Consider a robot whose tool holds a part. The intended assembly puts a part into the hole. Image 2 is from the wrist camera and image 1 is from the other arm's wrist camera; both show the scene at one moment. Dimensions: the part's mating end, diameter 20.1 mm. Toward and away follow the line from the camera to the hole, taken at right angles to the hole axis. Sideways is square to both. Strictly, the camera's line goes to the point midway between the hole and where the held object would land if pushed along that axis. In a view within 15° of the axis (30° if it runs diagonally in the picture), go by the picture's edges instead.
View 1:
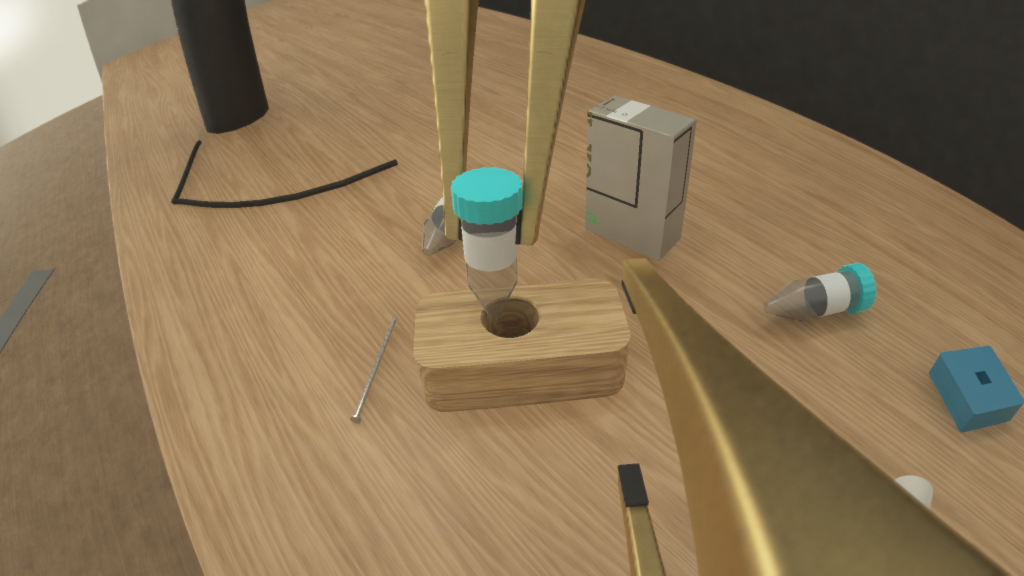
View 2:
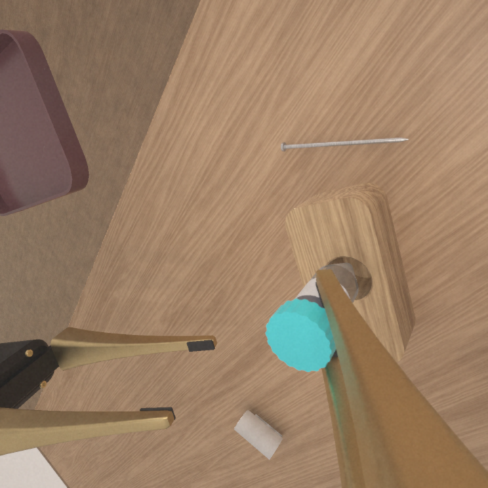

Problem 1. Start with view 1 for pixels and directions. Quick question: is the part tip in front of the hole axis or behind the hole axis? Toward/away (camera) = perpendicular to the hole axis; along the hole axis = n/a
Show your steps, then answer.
View 1: tip at [494, 313], hole at [510, 316]
View 2: tip at [347, 267], hole at [347, 279]
Let g be the gap along the axis, d the offset away from view 1's camera, and s the offset to the right in view 1
s ≈ -6.6 mm
In view 1 it looks 1.5 mm out along the axis: 0.72 g + 0.7 d + 0.01 s = 1.5
In view 2 it looks -5.0 mm out along the axis: 0.54 g - 0.6 d + 0.59 s = -5.0
Solving: g = 0.2 mm, d = 2.0 mm
Answer: behind
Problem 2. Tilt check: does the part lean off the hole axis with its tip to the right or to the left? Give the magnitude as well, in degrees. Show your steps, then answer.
Tip at [494, 313]
50 mm back along its center line: [488, 211]
If it were straight, that would be at [484, 213]
The difference has a component of 4.1 px to the right
At about 2.77 px/mm, that's 4.1 / 2.77 = 1.5 mm
Its rear end leans asin(1.5 / 50) = 2° that way, so its tip points to the left
Answer: 2 degrees left
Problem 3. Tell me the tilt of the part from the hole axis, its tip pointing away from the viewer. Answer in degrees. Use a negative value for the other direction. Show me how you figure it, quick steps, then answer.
If it were straight, the part would be seen about 46° from end-on
It's seen about 48° from end-on
Its rear end leans 48 - 46 = 2° away from the viewer, so its tip points toward the viewer
Answer: -2
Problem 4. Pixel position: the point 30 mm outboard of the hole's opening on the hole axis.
[506, 259]
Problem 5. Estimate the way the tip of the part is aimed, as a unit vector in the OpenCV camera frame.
[0.03, 0.77, 0.64]
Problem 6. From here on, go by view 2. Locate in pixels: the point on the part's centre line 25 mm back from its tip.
[330, 292]
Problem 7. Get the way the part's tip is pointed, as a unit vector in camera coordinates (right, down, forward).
[0.51, -0.38, 0.77]
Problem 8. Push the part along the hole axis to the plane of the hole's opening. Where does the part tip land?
[347, 267]
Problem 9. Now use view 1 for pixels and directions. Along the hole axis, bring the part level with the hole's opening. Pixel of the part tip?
[494, 314]
